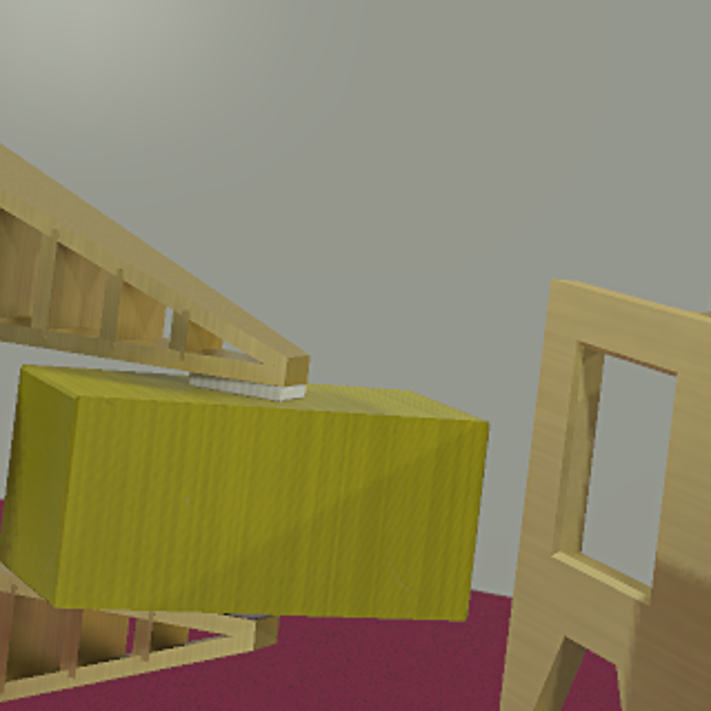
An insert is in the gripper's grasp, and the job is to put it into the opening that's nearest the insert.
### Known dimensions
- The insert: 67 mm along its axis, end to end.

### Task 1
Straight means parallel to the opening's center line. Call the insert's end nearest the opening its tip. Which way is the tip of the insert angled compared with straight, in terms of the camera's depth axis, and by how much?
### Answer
Away from the camera, 2°
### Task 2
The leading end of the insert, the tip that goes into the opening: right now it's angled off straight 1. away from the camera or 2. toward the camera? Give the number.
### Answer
1
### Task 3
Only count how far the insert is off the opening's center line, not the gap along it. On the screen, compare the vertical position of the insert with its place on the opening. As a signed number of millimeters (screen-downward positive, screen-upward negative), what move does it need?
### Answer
-7 mm
